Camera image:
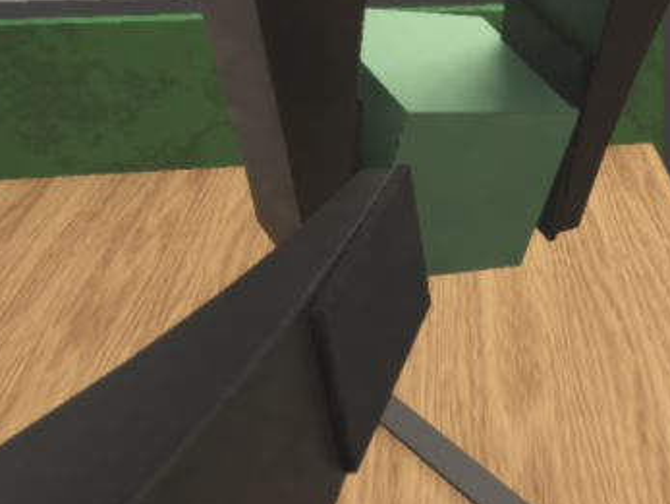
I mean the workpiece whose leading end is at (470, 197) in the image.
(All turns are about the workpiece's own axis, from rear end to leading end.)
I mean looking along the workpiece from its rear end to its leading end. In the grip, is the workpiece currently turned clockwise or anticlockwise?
Anticlockwise

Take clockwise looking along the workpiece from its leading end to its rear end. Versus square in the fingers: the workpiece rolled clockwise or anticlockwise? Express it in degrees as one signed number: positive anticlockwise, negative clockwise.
-13

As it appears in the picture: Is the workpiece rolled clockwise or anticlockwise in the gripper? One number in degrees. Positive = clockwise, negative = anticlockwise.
13

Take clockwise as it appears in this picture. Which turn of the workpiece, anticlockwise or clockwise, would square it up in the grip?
Anticlockwise
